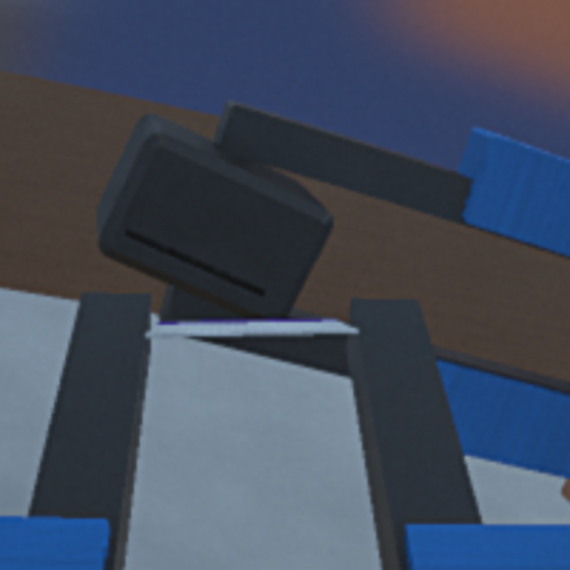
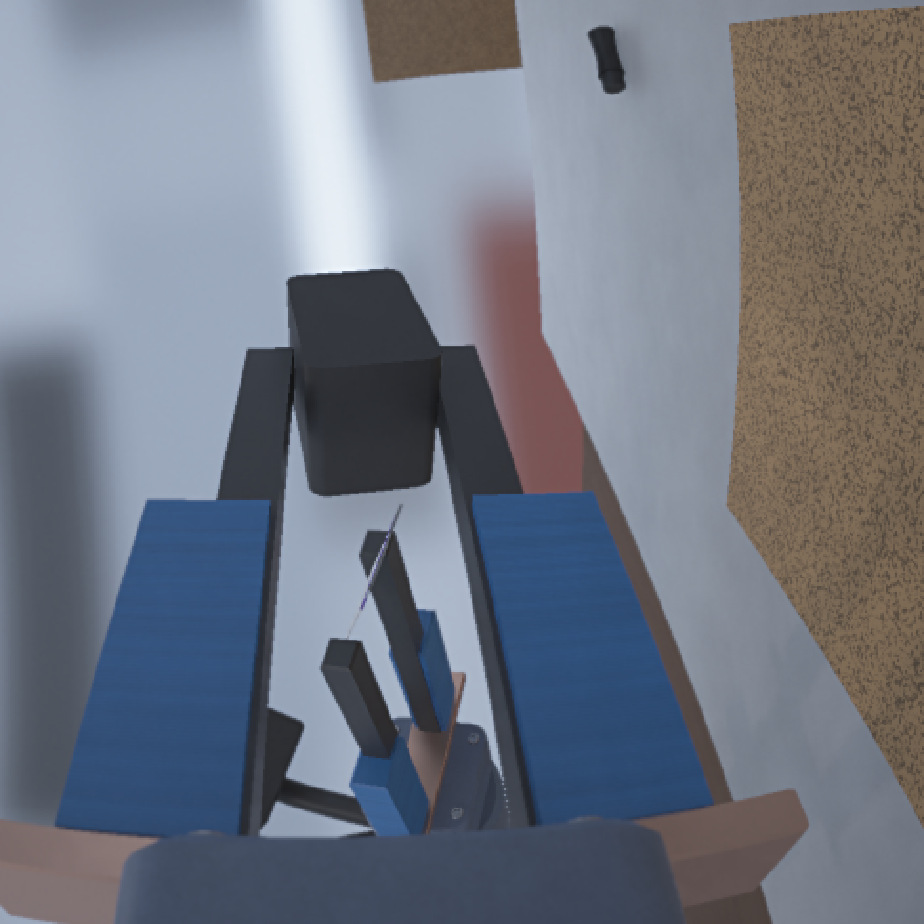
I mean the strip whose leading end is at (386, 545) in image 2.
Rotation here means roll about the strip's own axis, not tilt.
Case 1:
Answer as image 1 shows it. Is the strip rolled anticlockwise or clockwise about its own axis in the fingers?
Anticlockwise
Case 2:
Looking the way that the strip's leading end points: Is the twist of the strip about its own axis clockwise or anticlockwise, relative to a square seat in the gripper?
Anticlockwise
